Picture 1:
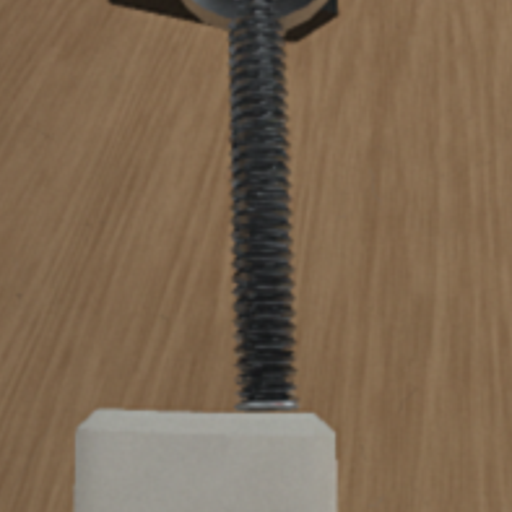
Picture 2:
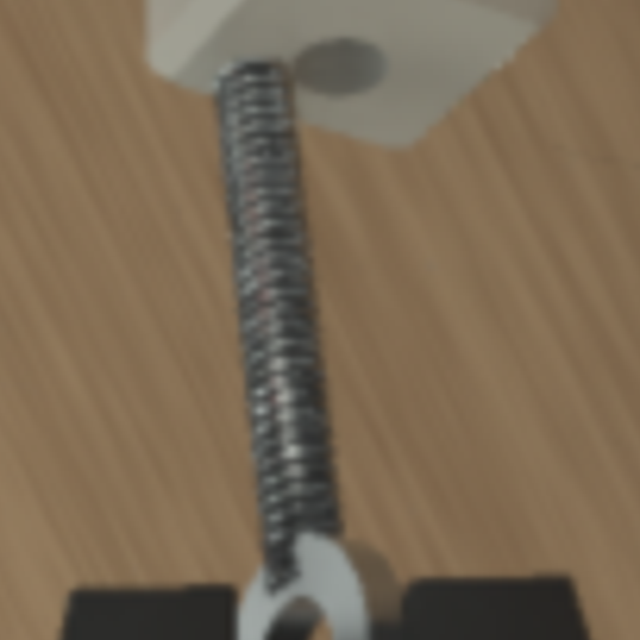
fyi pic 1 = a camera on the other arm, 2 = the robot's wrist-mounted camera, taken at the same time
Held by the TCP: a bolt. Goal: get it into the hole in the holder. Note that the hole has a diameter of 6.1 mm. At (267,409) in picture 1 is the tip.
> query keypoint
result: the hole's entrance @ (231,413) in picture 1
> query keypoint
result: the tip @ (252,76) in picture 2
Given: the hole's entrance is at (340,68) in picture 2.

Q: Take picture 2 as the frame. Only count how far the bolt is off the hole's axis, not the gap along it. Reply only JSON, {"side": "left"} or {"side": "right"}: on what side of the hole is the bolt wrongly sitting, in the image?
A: {"side": "left"}
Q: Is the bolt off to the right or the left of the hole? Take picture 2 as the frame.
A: It's off to the left.
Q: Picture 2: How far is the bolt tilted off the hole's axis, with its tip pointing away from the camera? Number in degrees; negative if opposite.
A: 0
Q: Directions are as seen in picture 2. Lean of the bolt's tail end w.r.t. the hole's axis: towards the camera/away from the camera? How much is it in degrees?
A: 0°
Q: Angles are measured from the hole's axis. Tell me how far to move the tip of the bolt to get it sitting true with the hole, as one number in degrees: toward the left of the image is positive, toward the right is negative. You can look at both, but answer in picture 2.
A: -4°
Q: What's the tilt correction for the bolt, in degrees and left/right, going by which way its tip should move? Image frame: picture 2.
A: 4° right
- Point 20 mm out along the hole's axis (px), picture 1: (233,170)
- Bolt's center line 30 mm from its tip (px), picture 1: (256,43)
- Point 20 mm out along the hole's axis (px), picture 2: (355,359)
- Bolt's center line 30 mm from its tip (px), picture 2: (302,525)
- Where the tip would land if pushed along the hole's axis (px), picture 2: (252,72)
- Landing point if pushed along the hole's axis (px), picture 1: (267,413)
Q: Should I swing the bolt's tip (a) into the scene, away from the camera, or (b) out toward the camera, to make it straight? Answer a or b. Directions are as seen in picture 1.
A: a
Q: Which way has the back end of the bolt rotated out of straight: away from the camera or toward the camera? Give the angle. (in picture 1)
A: Away from the camera, 3°
